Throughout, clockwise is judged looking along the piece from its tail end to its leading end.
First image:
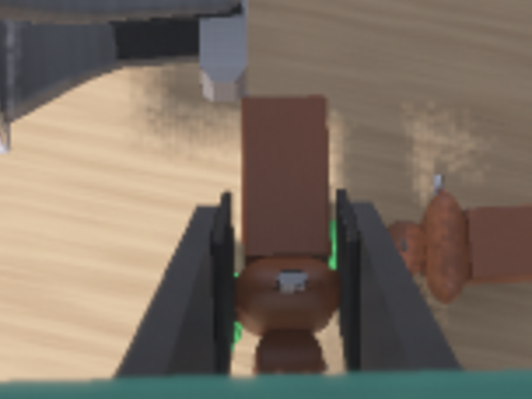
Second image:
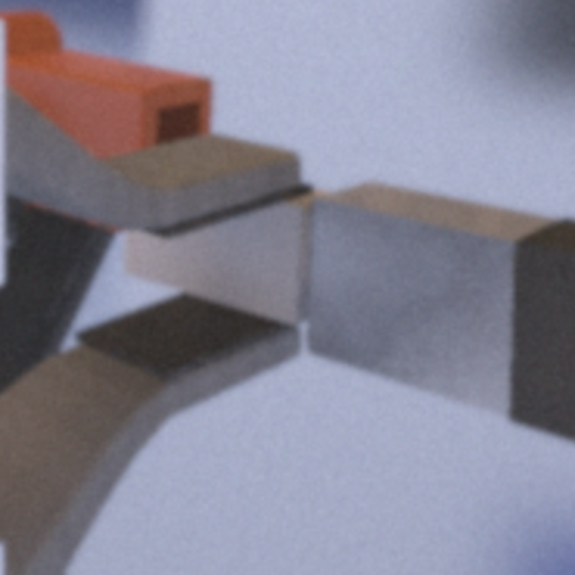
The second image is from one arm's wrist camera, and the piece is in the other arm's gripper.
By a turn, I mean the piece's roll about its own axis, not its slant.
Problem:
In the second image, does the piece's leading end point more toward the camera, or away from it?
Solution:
toward

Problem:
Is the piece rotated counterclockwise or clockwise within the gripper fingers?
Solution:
clockwise
